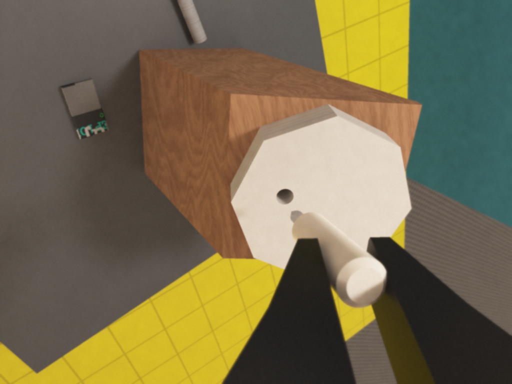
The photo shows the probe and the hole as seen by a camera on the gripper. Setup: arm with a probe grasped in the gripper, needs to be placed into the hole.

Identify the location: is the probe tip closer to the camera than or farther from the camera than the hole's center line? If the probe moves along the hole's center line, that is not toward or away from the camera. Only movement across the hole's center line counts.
Closer

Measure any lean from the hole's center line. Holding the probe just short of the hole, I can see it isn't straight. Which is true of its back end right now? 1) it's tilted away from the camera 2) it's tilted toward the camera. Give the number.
2

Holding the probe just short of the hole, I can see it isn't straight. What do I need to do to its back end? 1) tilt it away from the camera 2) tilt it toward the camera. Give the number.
1

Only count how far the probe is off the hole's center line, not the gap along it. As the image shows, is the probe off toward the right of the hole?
Yes

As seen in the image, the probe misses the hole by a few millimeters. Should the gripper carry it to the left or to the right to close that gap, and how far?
To the left, 1.2 mm

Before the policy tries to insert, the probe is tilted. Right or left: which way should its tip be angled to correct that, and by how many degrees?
Right, 9.2 degrees

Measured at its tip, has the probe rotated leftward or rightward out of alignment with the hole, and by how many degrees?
Leftward, 9.2°

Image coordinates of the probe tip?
(292, 211)

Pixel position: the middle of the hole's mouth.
(284, 196)

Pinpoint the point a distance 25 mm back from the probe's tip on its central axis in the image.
(308, 228)

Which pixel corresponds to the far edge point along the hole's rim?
(287, 204)

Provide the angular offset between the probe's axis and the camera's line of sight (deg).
19.7

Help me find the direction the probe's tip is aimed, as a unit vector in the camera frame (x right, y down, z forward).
[-0.16, -0.20, 0.97]

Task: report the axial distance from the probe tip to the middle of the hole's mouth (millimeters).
16.6

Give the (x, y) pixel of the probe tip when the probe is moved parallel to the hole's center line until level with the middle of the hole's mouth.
(286, 194)

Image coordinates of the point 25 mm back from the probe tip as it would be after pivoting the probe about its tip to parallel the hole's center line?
(301, 245)
